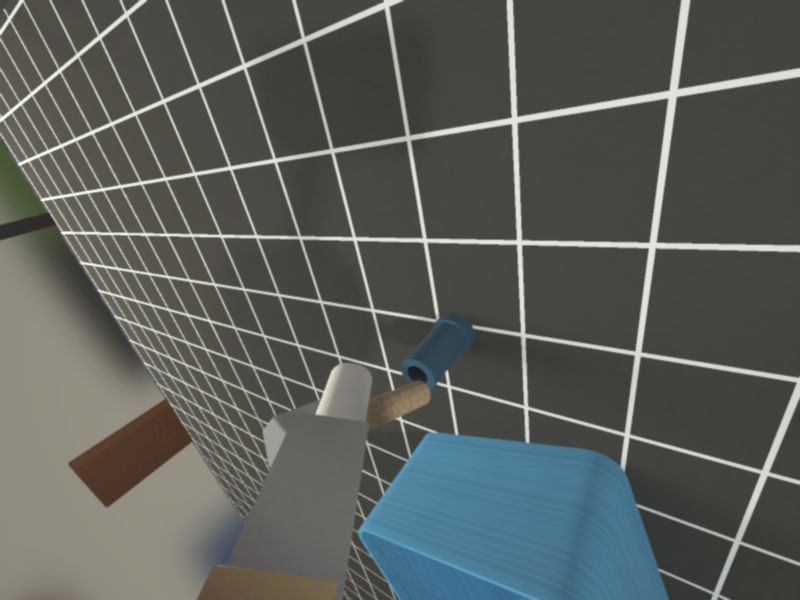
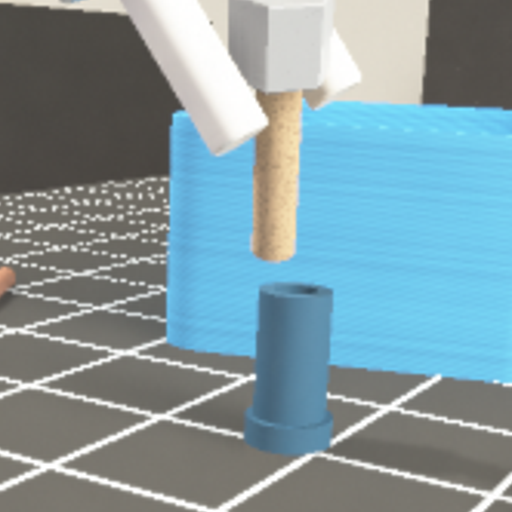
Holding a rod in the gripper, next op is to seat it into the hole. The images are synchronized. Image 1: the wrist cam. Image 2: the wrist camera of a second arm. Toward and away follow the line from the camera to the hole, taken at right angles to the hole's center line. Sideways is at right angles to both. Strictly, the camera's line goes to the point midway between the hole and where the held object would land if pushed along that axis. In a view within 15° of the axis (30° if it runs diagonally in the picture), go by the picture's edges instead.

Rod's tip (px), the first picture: (421, 392)
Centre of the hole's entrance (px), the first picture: (417, 375)
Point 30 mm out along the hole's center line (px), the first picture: (381, 417)
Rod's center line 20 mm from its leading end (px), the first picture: (389, 406)
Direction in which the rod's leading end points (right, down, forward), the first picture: [0.71, -0.14, 0.69]
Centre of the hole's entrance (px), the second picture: (296, 289)
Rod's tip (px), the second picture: (273, 250)
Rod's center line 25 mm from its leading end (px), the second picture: (276, 165)
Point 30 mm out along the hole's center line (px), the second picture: (302, 175)
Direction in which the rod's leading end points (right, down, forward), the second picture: [-0.02, 0.81, 0.58]
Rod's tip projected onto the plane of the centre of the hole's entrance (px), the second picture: (271, 285)
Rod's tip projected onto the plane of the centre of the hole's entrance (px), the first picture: (431, 380)

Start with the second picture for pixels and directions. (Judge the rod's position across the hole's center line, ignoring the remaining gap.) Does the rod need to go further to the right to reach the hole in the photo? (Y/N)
Y

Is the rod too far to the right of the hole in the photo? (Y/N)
N

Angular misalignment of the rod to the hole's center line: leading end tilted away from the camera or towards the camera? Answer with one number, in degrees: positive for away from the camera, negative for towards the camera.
22

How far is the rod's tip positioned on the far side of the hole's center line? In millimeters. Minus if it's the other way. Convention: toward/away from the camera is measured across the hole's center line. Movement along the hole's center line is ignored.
4.2

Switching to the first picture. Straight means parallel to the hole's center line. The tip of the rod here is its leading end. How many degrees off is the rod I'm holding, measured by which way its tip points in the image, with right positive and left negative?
20°

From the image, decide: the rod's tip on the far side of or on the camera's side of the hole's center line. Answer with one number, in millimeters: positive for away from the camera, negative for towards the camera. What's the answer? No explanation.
-4.3

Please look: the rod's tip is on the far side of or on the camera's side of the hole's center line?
Camera's side
